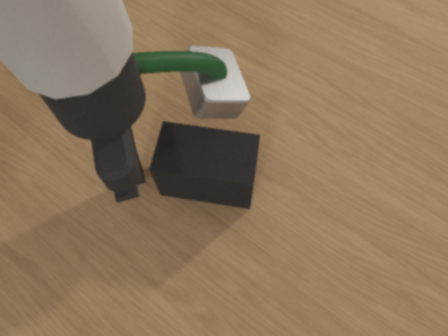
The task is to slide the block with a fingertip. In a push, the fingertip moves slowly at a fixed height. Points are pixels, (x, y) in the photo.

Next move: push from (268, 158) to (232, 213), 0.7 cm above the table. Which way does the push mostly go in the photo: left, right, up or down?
down

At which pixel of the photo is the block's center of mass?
(207, 166)

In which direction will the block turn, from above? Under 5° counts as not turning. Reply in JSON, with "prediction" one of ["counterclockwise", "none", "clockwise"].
{"prediction": "clockwise"}
